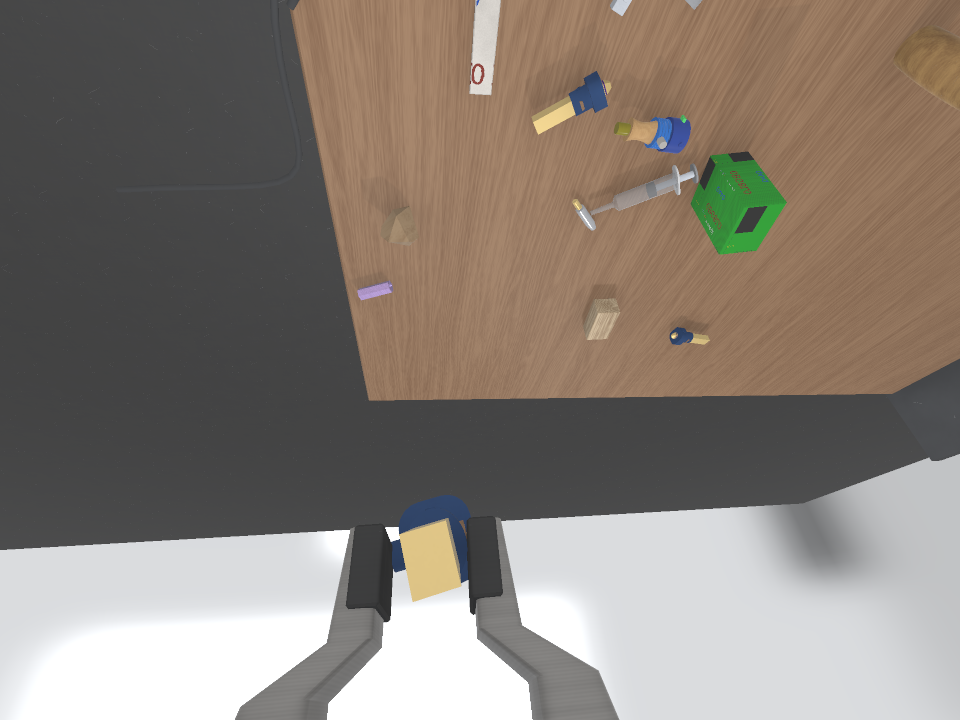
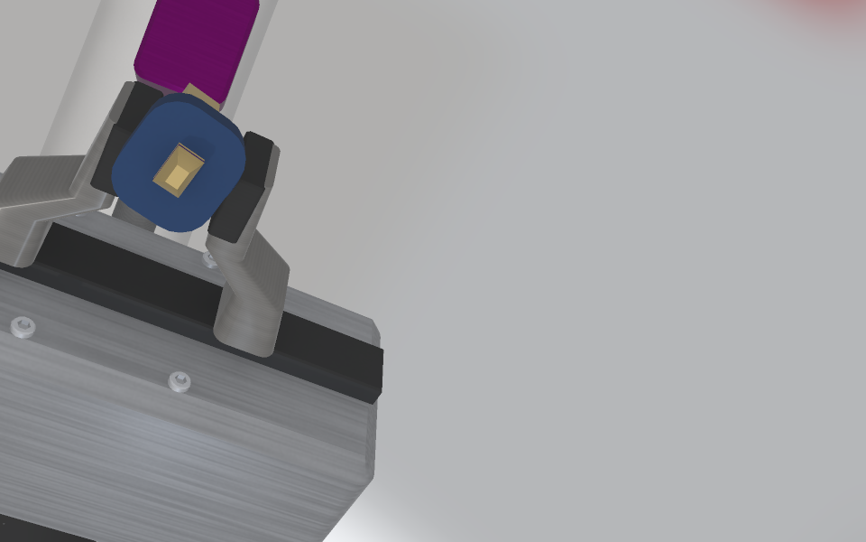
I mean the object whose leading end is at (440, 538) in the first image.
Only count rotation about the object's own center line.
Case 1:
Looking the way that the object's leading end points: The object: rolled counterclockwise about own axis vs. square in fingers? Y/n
Yes

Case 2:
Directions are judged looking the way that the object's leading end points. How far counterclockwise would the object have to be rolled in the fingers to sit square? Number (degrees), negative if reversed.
-12.1

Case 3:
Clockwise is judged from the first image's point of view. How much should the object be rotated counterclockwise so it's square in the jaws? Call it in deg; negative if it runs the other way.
-12.1

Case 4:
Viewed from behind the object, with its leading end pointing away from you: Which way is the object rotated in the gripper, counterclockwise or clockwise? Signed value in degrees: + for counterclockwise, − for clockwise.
12.1
